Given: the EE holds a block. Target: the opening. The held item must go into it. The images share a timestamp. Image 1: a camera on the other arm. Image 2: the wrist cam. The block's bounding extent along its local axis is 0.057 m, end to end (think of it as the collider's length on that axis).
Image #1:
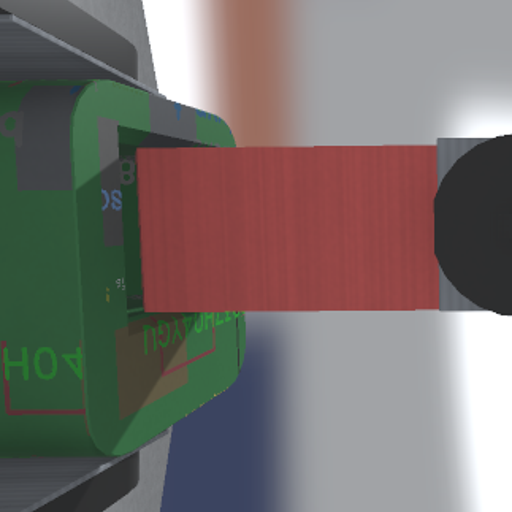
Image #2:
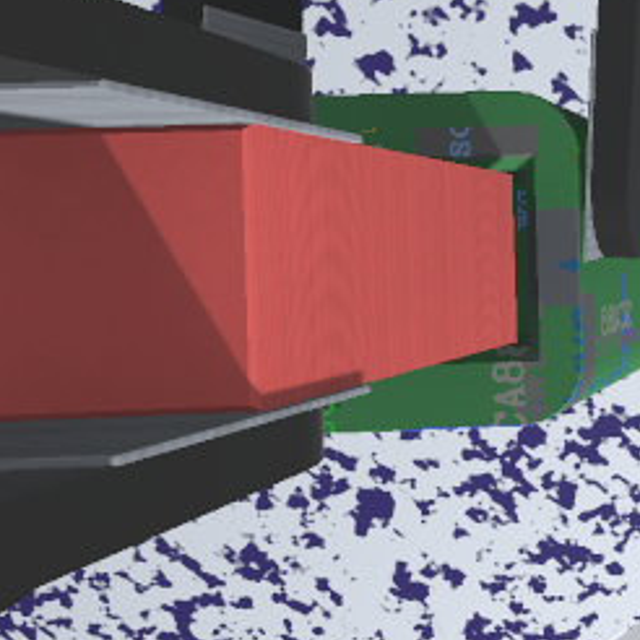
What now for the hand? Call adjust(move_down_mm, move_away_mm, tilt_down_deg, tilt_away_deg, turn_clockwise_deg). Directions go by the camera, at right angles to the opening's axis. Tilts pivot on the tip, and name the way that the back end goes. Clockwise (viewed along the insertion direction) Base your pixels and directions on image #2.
adjust(0.0, 0.0, 0, 0, 0)
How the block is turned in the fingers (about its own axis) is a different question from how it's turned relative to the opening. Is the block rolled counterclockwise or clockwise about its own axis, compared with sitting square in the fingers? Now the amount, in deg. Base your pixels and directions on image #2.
0°
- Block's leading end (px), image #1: (180, 228)
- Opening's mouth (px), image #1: (179, 228)
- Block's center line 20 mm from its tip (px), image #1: (309, 227)
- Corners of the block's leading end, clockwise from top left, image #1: (135, 153), (210, 164), (215, 287), (143, 307)
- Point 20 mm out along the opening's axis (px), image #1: (308, 227)
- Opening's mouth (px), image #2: (431, 260)
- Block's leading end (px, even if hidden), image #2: (431, 260)
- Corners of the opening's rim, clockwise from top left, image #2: (336, 173), (519, 168), (525, 347), (342, 353)
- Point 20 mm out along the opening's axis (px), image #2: (353, 263)
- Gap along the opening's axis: 0.2 mm
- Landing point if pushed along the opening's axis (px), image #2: (431, 260)
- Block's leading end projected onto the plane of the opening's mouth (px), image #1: (179, 228)
